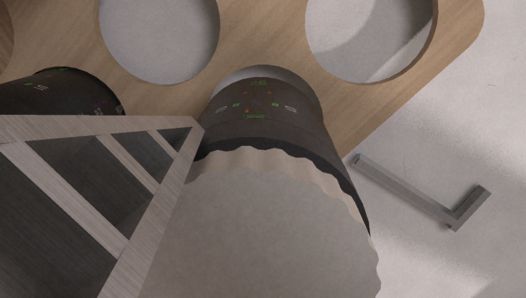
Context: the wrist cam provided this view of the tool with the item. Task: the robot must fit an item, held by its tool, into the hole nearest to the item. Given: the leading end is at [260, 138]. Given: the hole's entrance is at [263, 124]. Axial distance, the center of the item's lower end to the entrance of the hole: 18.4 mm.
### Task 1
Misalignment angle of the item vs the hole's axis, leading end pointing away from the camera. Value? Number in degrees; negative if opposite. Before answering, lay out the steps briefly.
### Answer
If it were straight, the item would be seen about 18° from end-on
It's seen about 17° from end-on
Its back end leans 18 - 17 = 1° nearer to the camera, so its leading end points further from the camera
Final answer: +1
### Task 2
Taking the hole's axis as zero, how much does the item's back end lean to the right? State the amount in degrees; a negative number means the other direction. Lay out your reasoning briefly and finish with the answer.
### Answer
Leading end at [260, 138]
50 mm back along its center line: [257, 185]
If it were straight, that would be at [254, 187]
The difference has a component of 2.3 px to the right
At about 3.18 px/mm, that's 2.3 / 3.18 = 0.7 mm
Its back end leans asin(0.7 / 50) = 1° that way, so its leading end points to the left
Final answer: +1
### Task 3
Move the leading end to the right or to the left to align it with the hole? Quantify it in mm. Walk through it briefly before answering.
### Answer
Leading end at [260, 138], hole at [263, 124]
Gap along the axis ≈ 18.4 mm
Pushed straight in, it lands at [262, 126]
Its miss has a component of 1.2 px to the left
Scale that way ≈ 2.11 px/mm
Offset = 1.2 / 2.11 = 0.6 mm
Final answer: right, 0.6 mm
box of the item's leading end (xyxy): [203, 81, 318, 191]
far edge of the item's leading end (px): [254, 191]
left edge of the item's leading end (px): [203, 132]
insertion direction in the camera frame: [0.04, -0.33, 0.94]
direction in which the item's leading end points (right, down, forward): [0.03, -0.32, 0.95]
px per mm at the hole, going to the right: 2.1
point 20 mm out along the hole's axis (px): [262, 137]
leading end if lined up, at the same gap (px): [262, 136]
